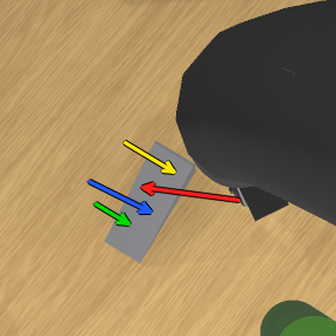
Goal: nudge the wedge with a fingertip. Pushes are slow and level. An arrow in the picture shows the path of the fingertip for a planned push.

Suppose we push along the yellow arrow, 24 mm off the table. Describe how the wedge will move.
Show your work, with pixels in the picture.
The push goes from [125, 142] to [173, 171].
In the picture, it goes mostly right.
The center of mass is at [157, 190].
The push's line passes above the center of mass.
Pushing right, above the center of mass, turns it clockwise.
Answer: It slides, and turns clockwise by about 40° (seen from above).
